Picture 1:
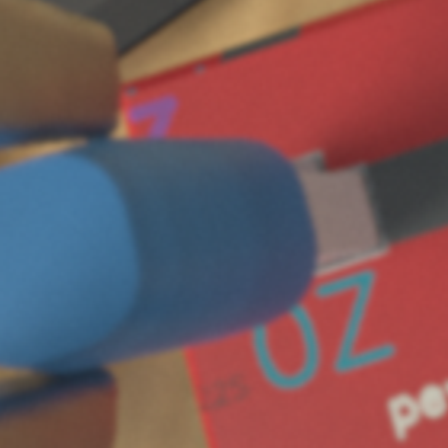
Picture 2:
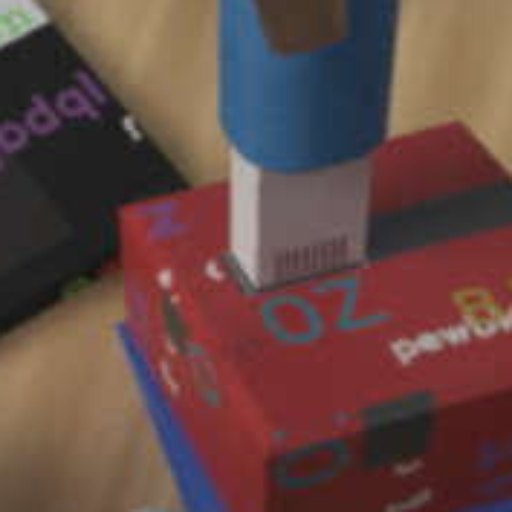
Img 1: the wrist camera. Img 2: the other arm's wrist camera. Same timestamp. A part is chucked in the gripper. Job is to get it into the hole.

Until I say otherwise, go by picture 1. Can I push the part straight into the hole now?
Yes. It's lined up and straight, so slide it straight in.
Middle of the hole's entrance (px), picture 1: (305, 230)
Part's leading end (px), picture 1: (305, 230)
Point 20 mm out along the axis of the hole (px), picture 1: (190, 241)
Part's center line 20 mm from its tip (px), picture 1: (190, 243)
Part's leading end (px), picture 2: (296, 258)
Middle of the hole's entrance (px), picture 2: (295, 259)
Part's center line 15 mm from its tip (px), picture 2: (302, 128)
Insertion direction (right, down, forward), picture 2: [0.08, 0.65, 0.75]
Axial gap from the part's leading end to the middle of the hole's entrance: 0 mm
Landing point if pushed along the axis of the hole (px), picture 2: (296, 259)
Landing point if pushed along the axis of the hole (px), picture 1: (306, 230)
